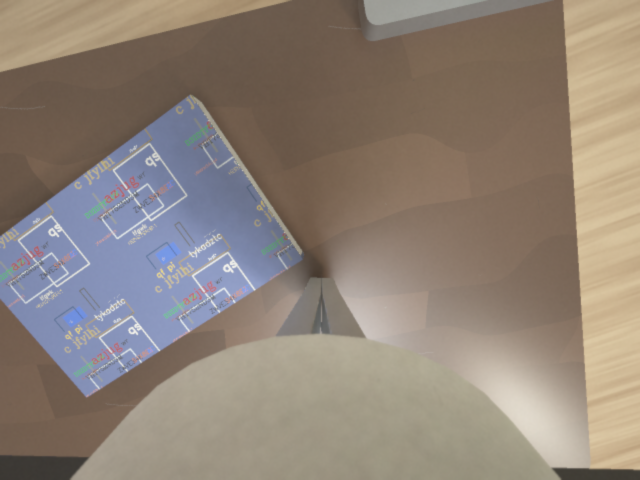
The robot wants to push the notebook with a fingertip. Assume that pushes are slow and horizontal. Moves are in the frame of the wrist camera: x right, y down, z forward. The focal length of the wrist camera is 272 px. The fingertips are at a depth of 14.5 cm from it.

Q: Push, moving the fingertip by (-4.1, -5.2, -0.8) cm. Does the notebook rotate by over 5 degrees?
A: Yes.
